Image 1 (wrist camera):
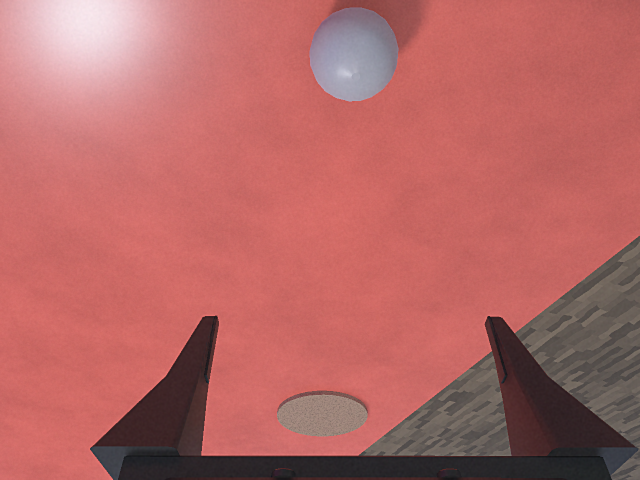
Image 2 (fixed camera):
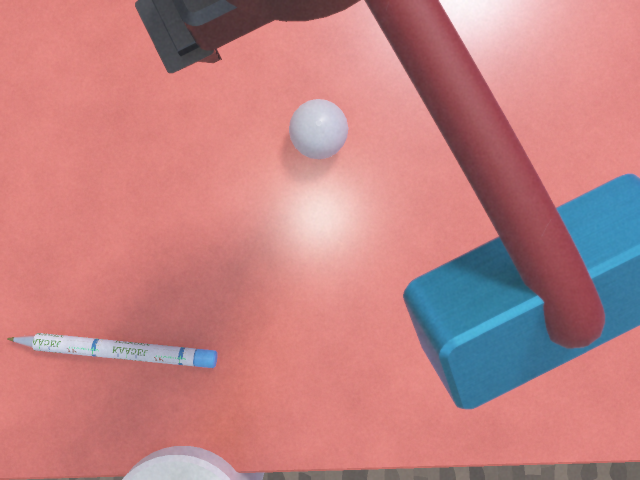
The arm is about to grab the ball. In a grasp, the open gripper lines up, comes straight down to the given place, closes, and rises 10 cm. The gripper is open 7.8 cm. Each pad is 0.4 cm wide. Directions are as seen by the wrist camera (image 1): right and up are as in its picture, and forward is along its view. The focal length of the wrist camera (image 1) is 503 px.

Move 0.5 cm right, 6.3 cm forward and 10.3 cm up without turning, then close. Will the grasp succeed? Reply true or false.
true
